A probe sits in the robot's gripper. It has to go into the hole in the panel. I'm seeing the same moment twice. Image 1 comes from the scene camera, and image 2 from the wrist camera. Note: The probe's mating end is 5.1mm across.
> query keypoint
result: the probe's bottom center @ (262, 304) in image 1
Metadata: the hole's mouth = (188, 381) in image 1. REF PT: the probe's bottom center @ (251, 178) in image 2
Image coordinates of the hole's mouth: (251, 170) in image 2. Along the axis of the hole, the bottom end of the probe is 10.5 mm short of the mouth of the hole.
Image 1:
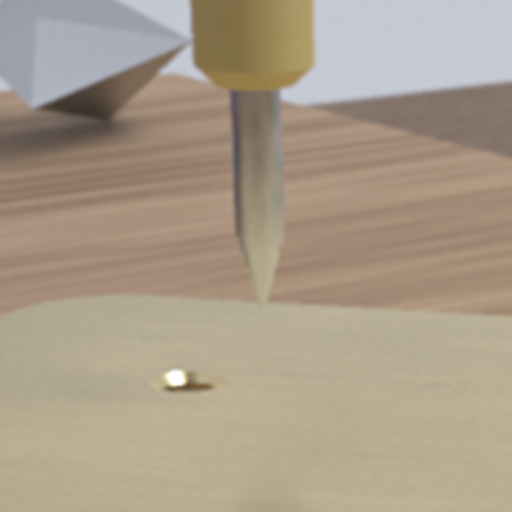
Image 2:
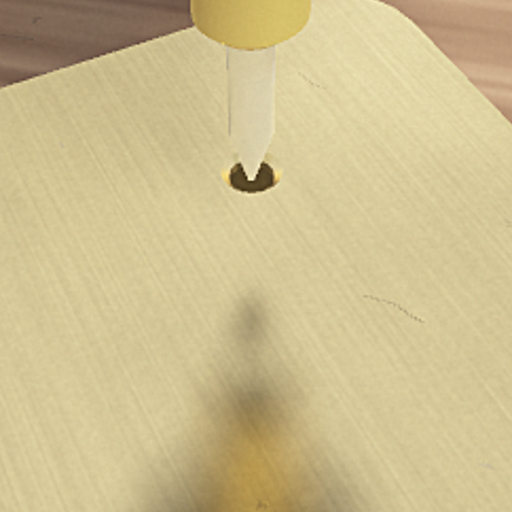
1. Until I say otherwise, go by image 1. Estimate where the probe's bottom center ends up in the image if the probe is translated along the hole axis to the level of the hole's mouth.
(266, 401)
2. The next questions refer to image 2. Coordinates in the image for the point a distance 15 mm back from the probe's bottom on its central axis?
(250, 81)
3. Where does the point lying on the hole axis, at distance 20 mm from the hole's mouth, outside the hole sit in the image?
(251, 51)
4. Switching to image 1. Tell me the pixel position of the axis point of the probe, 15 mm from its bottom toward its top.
(257, 160)
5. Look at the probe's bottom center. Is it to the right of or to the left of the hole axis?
right
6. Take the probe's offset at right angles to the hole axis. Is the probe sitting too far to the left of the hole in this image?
No
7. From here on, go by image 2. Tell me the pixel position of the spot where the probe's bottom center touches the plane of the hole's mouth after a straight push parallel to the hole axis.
(251, 237)
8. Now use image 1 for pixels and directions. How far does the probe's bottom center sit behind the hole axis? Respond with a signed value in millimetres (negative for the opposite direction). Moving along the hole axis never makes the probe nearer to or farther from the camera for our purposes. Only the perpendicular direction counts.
-8.2
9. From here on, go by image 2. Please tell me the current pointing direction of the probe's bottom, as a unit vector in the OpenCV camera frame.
[0.05, 0.71, 0.70]
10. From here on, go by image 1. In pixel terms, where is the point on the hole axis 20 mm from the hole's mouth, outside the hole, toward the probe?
(179, 198)
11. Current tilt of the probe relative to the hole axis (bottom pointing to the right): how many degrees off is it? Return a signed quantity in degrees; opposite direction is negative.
0
